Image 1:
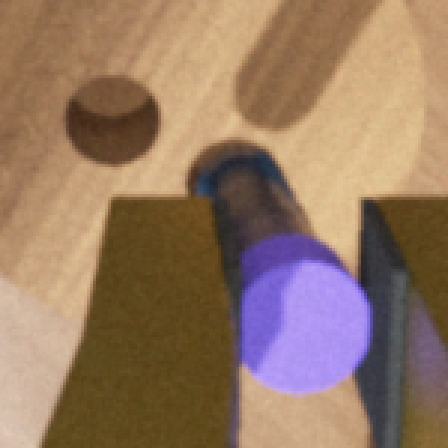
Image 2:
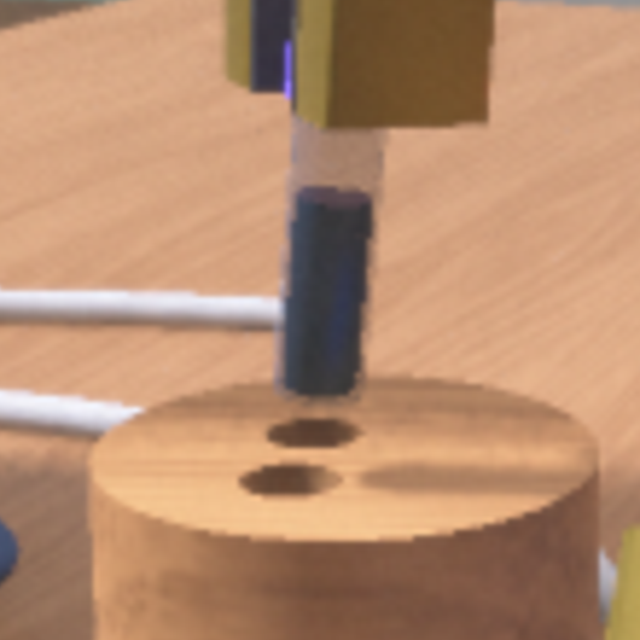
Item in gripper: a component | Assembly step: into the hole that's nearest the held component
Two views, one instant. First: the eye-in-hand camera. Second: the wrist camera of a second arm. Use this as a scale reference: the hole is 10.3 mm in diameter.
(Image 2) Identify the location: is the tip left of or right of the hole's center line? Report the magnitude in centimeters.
right, 0.3 cm

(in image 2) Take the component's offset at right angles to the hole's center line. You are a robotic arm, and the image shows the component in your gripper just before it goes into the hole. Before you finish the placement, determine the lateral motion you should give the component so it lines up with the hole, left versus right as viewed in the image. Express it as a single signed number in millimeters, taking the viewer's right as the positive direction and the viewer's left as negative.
-3 mm

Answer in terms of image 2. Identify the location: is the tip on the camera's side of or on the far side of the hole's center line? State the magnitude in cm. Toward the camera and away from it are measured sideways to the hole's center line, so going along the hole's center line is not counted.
far side, 0.1 cm

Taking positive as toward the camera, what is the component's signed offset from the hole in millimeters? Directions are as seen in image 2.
-1 mm

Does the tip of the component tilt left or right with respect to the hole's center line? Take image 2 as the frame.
left

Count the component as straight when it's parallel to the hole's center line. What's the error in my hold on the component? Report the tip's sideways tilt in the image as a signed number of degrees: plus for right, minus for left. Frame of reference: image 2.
-5.4°
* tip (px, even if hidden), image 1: [240, 187]
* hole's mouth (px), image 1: [234, 184]
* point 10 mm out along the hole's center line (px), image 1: [242, 222]
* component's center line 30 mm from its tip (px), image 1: [288, 297]
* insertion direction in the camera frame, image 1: [0.00, -0.29, 0.96]
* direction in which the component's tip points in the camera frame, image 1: [-0.05, -0.21, 0.98]
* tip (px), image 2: [318, 394]
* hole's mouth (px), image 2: [290, 480]
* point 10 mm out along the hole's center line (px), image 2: [288, 384]
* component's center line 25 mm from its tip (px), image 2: [338, 149]
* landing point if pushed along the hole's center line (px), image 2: [319, 475]
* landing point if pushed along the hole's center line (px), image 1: [233, 157]

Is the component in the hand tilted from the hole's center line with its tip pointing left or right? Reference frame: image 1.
left

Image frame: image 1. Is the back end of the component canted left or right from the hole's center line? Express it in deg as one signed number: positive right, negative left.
3.6
